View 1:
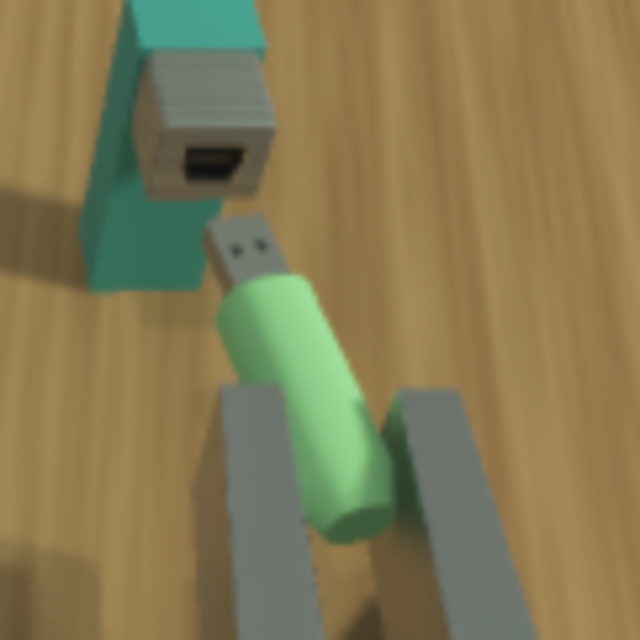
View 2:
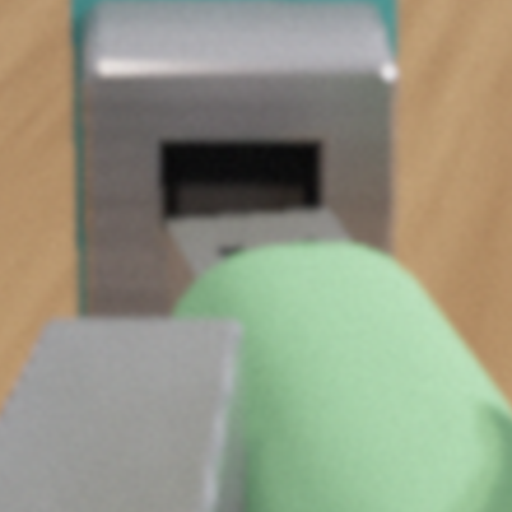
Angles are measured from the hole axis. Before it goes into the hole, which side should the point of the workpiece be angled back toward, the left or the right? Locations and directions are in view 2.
It should be angled back toward the right.

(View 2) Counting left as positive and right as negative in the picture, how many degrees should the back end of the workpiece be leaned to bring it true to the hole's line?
9°
